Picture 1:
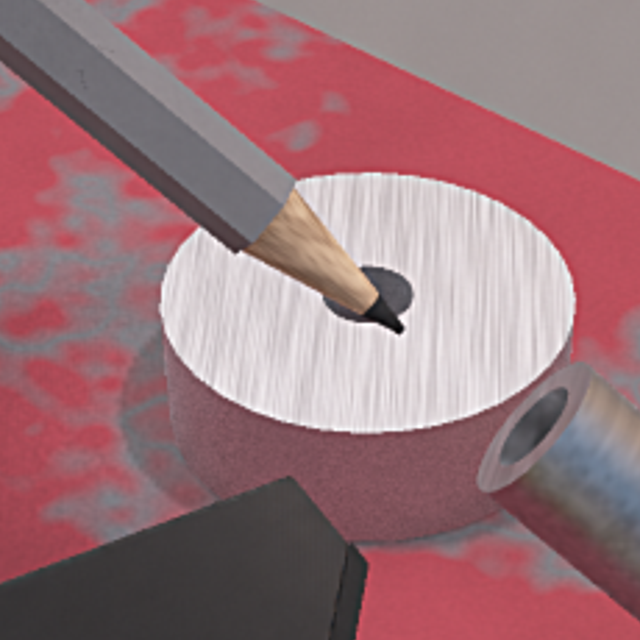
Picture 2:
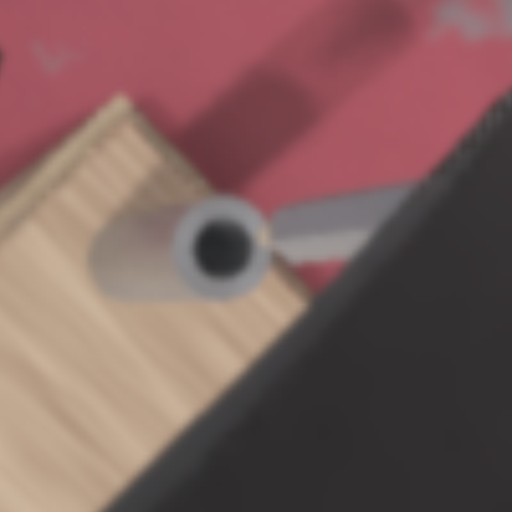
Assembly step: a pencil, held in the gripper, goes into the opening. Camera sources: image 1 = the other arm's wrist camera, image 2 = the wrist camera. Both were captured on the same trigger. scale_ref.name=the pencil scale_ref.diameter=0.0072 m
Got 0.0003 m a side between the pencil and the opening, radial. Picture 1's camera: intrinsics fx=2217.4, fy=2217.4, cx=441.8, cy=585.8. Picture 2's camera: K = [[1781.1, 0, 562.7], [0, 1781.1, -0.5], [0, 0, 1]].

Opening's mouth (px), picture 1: [533, 426]
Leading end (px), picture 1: [402, 331]
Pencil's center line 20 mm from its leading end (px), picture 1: [198, 160]
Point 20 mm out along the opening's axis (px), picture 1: [341, 262]
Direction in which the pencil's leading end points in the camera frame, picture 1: [0.75, 0.59, 0.31]
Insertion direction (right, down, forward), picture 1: [0.74, 0.59, 0.33]
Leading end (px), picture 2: [256, 236]
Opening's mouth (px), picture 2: [223, 248]
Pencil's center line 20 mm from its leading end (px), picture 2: [318, 228]
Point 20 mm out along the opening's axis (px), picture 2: [275, 242]
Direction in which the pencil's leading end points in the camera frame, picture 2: [-0.48, 0.16, 0.86]
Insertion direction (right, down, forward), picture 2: [-0.47, 0.15, 0.87]
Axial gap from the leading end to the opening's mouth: 13.0 mm
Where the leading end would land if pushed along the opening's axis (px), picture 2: [223, 240]
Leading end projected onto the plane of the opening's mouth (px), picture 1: [525, 436]

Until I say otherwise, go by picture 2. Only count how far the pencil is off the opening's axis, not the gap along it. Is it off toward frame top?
Yes

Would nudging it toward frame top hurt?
Yes

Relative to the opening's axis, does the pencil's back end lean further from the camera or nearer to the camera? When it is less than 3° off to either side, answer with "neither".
neither

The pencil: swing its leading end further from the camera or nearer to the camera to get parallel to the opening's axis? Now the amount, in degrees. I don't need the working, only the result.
1° further
